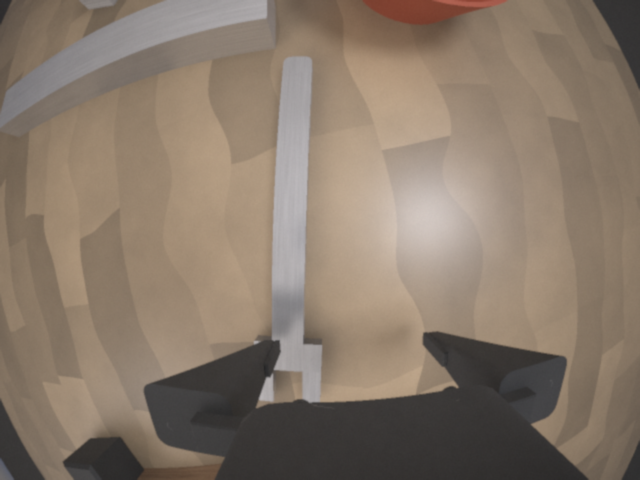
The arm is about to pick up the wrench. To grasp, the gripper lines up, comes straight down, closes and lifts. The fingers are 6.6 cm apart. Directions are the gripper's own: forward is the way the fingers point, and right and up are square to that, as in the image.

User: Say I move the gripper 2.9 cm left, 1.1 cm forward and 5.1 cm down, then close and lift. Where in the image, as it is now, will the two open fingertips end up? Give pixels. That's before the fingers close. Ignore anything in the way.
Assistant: (241, 417) and (359, 418)

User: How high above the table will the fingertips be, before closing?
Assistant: 0.7 cm

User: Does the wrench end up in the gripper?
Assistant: No
